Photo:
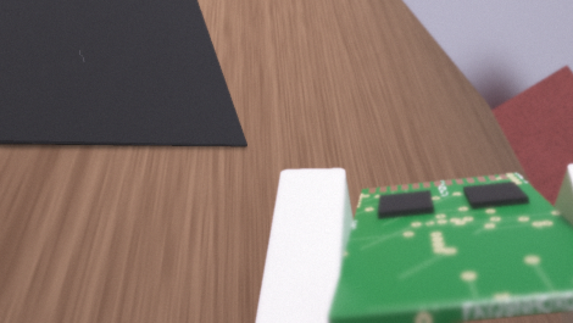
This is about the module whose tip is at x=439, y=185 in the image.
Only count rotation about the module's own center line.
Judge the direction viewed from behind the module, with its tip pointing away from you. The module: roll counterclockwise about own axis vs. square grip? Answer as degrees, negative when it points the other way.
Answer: 5

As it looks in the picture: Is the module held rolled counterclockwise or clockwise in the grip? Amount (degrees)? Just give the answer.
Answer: 5° counterclockwise

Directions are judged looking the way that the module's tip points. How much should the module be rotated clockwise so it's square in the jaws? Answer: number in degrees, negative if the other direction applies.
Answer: 5

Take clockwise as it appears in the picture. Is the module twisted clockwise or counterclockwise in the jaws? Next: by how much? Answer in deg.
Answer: 5° counterclockwise
